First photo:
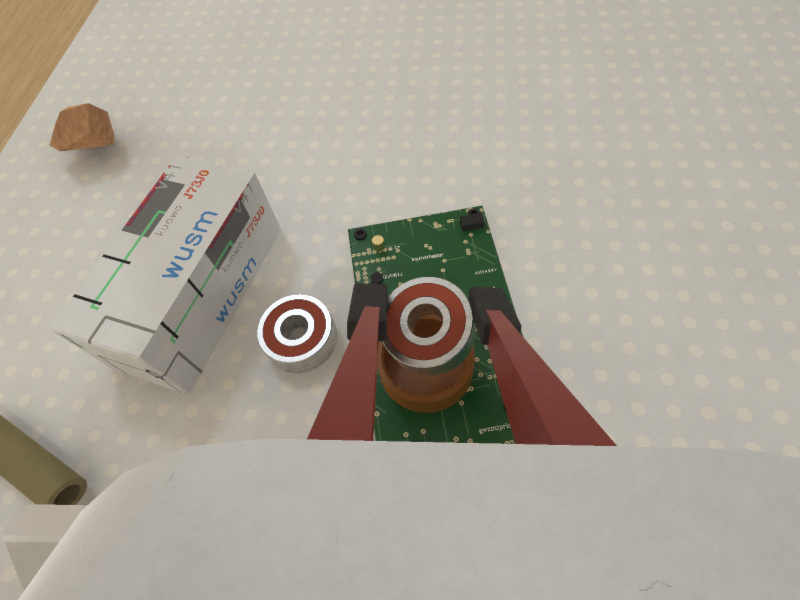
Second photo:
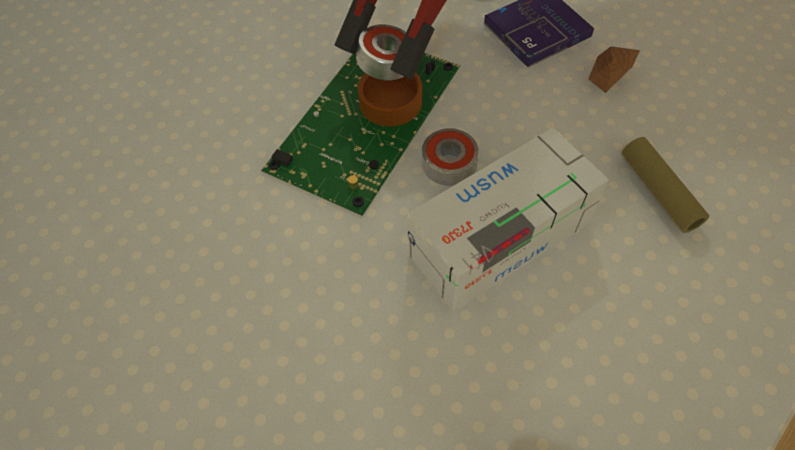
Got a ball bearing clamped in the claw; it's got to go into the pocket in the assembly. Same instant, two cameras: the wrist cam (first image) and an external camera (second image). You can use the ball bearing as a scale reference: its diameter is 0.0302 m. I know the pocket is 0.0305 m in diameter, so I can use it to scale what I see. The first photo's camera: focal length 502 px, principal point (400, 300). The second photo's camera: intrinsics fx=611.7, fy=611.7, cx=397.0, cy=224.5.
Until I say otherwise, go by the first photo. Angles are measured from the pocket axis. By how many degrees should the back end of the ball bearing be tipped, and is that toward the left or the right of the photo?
8°, toward the right.

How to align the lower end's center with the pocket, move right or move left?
Left

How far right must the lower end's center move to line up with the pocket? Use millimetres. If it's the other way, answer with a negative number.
-2.6

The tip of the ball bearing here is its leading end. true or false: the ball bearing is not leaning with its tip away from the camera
false

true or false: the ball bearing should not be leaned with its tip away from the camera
true
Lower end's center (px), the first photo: (430, 331)
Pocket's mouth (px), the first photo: (424, 354)
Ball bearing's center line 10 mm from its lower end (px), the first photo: (425, 321)
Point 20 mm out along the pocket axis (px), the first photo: (422, 330)
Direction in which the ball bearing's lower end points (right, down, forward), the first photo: [0.20, 0.35, 0.91]
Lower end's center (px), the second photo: (384, 60)
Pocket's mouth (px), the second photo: (389, 86)
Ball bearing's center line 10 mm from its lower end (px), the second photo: (386, 45)
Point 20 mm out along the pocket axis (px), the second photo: (388, 60)
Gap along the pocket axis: 18.9 mm
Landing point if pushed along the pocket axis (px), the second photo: (385, 85)
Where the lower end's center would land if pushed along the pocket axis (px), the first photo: (431, 353)
